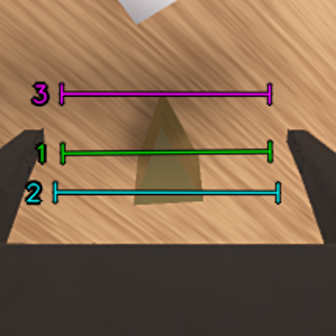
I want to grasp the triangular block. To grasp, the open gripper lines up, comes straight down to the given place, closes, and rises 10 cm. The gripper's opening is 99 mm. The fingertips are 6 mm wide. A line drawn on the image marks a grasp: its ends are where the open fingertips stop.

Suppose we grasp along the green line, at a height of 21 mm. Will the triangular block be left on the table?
No
